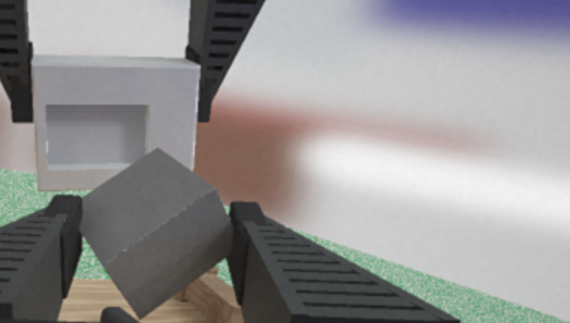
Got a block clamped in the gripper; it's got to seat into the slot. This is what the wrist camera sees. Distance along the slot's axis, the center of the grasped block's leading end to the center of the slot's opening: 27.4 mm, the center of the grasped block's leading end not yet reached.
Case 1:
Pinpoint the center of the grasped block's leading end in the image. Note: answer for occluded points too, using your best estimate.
[127, 202]
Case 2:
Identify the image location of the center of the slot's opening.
[98, 137]
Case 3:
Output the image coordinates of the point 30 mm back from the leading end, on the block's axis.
[169, 247]
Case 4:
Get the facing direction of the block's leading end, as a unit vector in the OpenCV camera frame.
[-0.40, -0.36, 0.84]
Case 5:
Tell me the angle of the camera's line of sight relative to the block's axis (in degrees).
30.9°
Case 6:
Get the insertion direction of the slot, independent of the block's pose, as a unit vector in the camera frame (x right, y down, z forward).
[-0.19, -0.36, 0.91]
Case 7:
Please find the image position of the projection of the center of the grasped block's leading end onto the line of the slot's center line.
[106, 162]
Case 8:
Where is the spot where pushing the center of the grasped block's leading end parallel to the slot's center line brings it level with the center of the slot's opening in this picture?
[117, 173]
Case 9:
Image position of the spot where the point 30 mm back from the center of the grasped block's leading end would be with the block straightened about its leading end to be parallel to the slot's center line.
[143, 248]
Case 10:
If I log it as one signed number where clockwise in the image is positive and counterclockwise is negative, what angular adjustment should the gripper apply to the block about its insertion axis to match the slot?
29.5°
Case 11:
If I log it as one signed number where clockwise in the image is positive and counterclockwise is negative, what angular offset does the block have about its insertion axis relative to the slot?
-29.5°
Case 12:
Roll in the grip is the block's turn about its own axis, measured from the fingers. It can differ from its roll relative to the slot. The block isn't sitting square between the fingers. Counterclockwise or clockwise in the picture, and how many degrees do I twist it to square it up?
Clockwise, 29.1°
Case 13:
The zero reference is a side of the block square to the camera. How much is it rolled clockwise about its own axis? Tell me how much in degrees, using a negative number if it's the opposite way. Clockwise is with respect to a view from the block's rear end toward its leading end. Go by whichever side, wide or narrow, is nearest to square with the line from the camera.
10.5
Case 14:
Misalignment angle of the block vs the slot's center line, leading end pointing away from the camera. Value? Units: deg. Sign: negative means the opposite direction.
-4.9
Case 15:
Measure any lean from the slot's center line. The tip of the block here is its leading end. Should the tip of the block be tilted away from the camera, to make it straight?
Yes
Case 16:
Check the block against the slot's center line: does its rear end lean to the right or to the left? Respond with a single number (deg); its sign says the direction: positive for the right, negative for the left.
11.9
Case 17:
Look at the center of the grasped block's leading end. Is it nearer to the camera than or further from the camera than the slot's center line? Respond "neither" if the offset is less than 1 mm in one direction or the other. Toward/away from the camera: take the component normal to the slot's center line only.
further
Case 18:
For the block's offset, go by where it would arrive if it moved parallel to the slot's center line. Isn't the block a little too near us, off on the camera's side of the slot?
No
